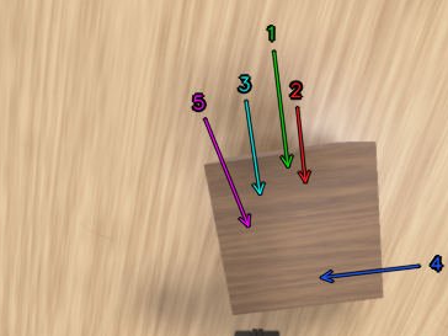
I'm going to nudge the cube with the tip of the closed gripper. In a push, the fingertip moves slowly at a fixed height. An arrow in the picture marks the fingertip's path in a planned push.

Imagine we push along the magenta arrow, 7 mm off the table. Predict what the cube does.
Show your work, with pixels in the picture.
The push goes from (205, 118) to (248, 225).
In the picture, it goes mostly down.
The center of mass is at (294, 215). Projected to the push's height, it's at (292, 205).
The push's line passes left of the center of mass.
Pushing down, left of the center of mass, turns it counterclockwise.
Answer: It slides, and turns counterclockwise by about 40° (seen from above).
